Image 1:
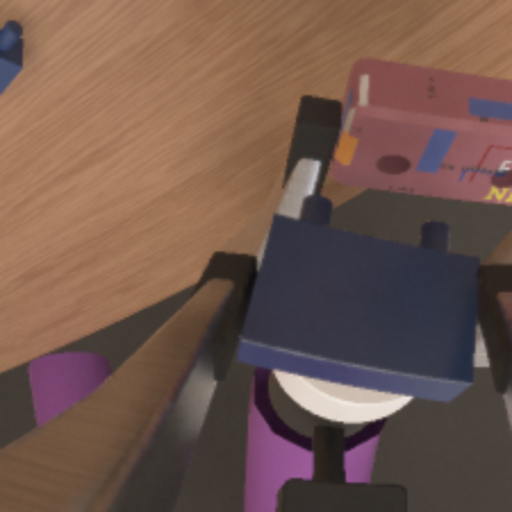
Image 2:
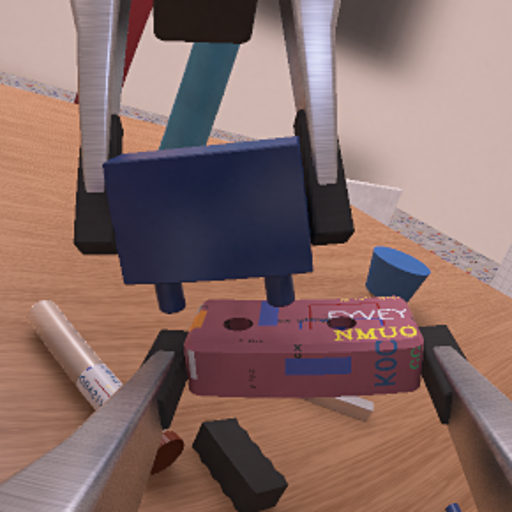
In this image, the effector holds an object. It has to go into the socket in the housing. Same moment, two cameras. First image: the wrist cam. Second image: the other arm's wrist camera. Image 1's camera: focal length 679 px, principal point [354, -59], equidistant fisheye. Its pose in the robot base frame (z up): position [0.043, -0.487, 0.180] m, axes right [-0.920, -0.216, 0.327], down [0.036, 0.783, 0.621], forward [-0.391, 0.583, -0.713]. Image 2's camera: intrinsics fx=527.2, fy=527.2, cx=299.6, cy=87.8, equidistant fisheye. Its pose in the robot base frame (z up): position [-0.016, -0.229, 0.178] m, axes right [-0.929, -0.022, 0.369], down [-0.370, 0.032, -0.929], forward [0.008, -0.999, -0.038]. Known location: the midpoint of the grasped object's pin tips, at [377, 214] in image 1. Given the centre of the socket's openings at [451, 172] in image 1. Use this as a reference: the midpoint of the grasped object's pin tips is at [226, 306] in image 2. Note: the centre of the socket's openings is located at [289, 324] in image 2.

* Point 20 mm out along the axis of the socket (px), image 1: [454, 245]
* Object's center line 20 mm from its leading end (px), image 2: [214, 233]
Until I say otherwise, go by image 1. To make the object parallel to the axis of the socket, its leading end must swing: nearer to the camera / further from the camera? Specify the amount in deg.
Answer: Nearer, 1 degree
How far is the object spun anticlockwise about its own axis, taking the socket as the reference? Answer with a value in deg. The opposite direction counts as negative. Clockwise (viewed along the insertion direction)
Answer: 0
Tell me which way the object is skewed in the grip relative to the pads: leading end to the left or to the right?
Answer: Right
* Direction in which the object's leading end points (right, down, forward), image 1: [0.15, -0.57, 0.81]
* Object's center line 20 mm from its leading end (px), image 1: [365, 289]
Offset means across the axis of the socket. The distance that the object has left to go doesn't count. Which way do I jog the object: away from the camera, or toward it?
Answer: toward
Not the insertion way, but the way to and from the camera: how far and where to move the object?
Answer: 3.8 mm closer to the camera
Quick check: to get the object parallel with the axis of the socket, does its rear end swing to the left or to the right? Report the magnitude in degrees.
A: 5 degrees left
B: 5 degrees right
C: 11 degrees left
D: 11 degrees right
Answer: B
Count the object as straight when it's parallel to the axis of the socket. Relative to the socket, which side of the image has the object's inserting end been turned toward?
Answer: Right
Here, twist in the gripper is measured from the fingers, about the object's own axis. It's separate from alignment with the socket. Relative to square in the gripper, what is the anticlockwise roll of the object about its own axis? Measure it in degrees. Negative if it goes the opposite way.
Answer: -11
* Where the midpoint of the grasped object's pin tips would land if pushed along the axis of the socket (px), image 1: [378, 182]
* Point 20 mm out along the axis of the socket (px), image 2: [288, 257]
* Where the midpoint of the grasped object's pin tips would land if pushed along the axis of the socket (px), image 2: [228, 337]
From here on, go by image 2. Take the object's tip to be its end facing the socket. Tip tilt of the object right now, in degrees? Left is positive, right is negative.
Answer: -6°
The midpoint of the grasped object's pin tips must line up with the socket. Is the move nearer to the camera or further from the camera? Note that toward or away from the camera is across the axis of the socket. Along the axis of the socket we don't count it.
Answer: Further
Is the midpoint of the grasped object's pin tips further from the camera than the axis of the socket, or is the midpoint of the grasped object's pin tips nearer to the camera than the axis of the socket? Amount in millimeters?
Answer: Nearer, 6.7 mm
